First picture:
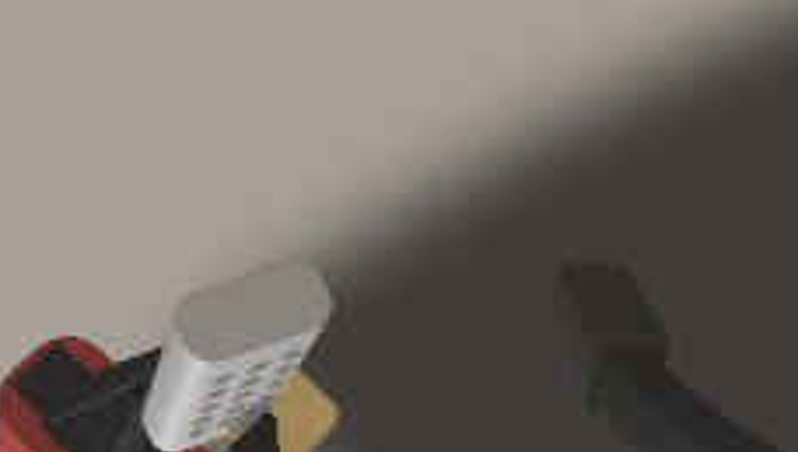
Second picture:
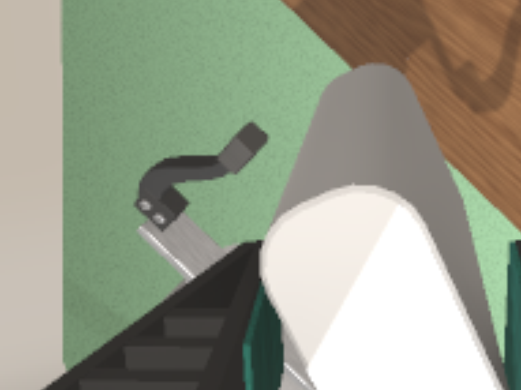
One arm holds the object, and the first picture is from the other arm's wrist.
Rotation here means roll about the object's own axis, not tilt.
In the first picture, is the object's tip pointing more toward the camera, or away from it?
Toward
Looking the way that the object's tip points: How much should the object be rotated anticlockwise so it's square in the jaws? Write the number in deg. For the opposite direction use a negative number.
-24
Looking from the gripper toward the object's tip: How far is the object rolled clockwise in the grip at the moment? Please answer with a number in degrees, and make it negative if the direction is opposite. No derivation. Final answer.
-24
